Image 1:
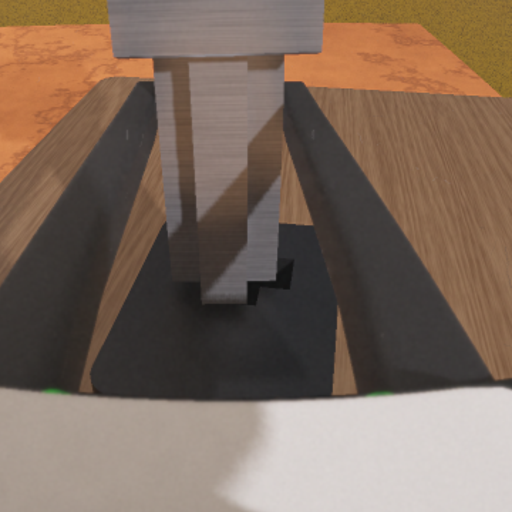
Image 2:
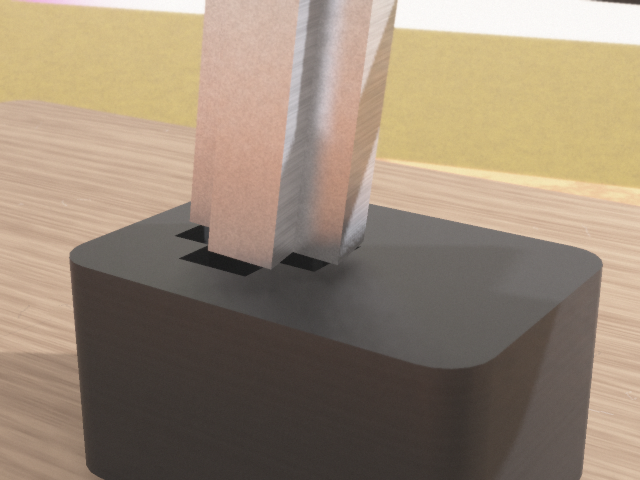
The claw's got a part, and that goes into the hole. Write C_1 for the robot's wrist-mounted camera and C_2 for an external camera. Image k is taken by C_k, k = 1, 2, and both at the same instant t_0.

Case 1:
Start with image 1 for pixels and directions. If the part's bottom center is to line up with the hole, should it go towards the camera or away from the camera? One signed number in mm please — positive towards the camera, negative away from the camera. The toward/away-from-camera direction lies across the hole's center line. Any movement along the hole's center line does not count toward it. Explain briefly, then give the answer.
Image 1: bottom at (224, 266), hole at (238, 268)
Image 2: bottom at (276, 231), hole at (266, 241)
Let g be the gap along the axis, d the offset away from image 1's camera, and s the offset to the right in image 1
s ≈ -4.9 mm
In image 1 it looks 0.5 mm out along the axis: 0.8 g + 0.6 d + 0.01 s = 0.5
In image 2 it looks 2.2 mm across the axis (right is positive): -0.88 d + 0.47 s = 2.2
Solving: g = 4.5 mm, d = -5.1 mm
Final answer: -5.1

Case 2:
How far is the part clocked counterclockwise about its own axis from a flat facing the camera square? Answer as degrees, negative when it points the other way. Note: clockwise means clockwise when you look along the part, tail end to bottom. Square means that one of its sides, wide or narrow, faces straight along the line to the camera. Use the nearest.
-1

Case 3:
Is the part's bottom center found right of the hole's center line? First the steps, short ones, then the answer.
Bottom at (224, 266), hole at (238, 268)
Gap along the axis ≈ 4.6 mm
Pushed straight in, it lands at (223, 277)
Its miss has a component of 14.4 px left
Scale that way ≈ 2.92 px/mm
Offset = 14.4 / 2.92 = 4.9 mm
Final answer: no

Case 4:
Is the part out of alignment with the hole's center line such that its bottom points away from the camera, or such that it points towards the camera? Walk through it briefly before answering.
If it were straight, the part would be seen about 53° from end-on
It's seen about 45° from end-on
Its tail end leans 53 - 45 = 8° towards the camera, so its bottom points away from the camera
Final answer: away

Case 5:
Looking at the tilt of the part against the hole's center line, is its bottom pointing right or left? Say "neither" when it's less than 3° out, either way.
neither

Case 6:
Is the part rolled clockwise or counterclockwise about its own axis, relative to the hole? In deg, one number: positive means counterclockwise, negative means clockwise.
11

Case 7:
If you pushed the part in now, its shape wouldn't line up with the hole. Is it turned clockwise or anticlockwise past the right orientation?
It's turned anticlockwise past it.
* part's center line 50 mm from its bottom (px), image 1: (221, 141)
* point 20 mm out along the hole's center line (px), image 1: (239, 220)
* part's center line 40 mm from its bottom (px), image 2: (296, 44)
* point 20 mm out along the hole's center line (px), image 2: (264, 151)
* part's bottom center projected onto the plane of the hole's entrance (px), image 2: (277, 252)

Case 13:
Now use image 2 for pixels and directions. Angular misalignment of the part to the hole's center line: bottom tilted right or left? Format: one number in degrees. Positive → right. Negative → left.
-6

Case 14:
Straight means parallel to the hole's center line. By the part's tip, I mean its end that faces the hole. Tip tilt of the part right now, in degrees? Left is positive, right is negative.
+6°
